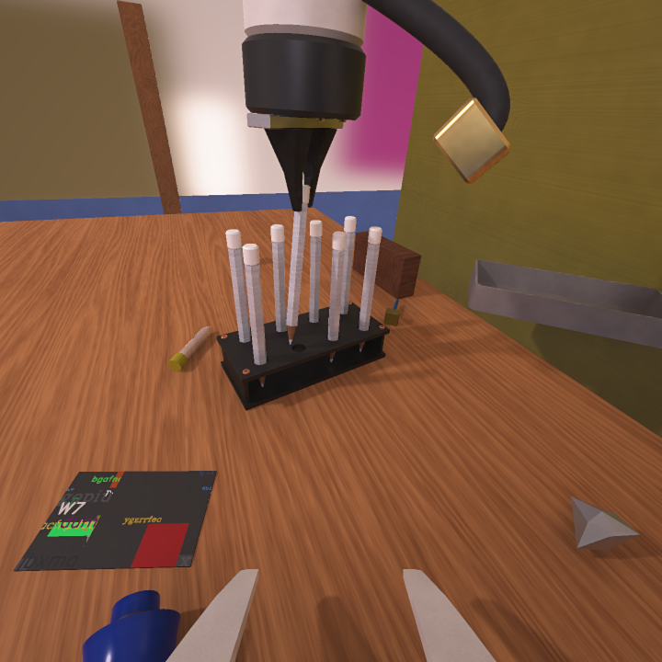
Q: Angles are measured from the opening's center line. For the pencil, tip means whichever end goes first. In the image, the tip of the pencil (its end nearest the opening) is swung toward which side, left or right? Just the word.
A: left

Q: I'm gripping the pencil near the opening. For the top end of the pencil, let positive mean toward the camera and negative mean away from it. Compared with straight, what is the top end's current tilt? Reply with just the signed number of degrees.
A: -10

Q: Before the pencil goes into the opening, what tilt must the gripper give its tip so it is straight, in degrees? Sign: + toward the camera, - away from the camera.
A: -10°

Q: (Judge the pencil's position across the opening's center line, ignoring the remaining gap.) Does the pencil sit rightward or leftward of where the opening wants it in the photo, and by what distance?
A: Leftward, 7.0 mm
